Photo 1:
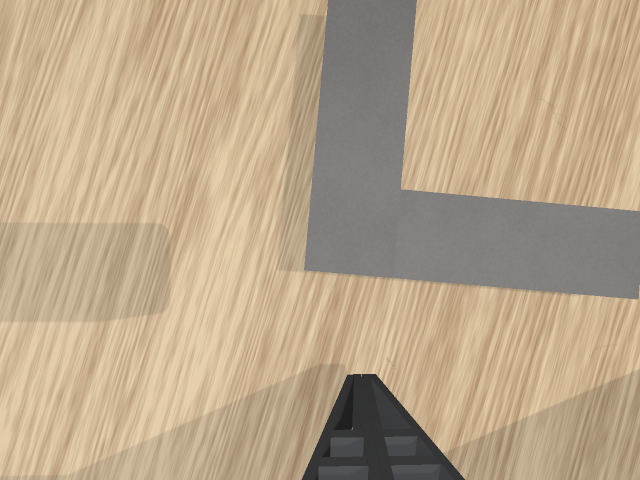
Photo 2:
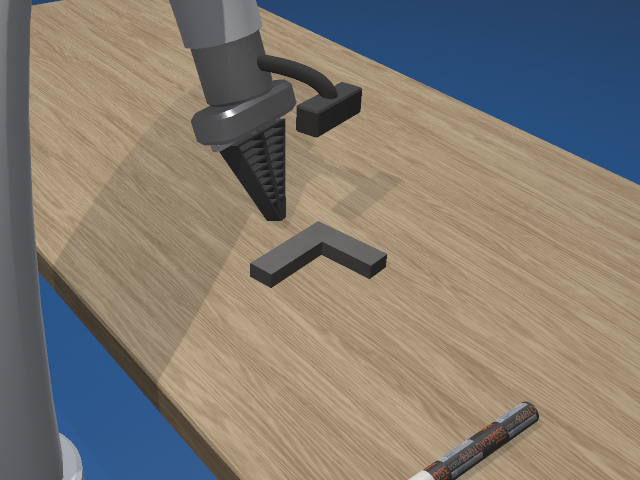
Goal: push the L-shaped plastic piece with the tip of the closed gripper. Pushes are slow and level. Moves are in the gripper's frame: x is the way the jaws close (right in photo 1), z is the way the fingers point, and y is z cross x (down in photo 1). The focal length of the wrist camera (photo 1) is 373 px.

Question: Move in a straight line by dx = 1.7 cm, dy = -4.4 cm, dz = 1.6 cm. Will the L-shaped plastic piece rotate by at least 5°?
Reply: No.

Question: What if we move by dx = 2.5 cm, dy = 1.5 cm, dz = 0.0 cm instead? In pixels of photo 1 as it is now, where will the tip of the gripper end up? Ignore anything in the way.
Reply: [444, 439]

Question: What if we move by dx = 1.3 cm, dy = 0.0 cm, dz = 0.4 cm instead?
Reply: [404, 389]

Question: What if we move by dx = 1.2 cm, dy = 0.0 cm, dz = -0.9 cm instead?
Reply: [409, 424]

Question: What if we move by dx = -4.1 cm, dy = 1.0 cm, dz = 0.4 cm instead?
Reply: [219, 420]
